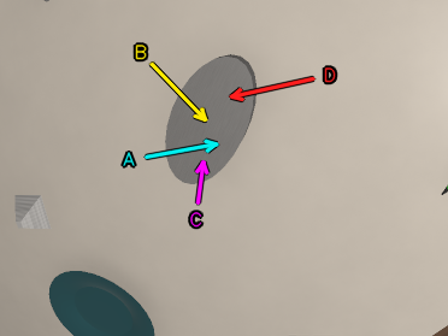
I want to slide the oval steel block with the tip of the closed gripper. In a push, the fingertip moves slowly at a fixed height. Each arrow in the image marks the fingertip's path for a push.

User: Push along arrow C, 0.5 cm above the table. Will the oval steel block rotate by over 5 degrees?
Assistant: No
